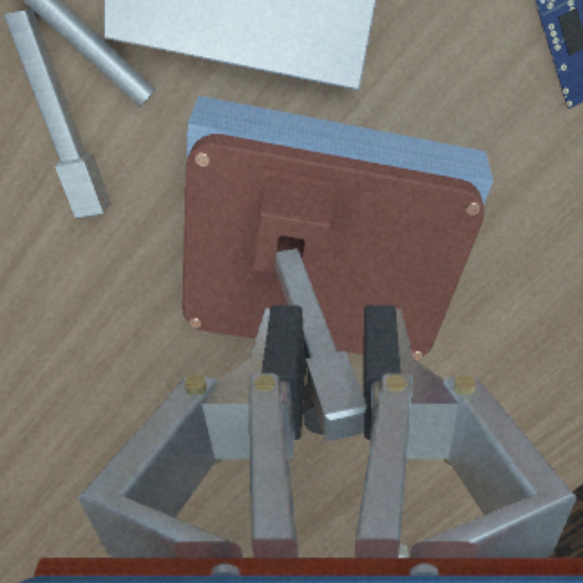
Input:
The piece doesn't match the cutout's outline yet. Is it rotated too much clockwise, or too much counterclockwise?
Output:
It's rotated too much counterclockwise.

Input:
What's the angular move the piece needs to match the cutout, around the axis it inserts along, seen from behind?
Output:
11 degrees clockwise

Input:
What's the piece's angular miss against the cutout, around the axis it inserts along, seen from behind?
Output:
11 degrees counterclockwise

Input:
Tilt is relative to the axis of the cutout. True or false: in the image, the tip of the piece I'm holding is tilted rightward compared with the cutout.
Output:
False

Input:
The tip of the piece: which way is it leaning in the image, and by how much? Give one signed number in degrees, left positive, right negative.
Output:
17°

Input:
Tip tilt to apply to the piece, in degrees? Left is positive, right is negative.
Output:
-17°
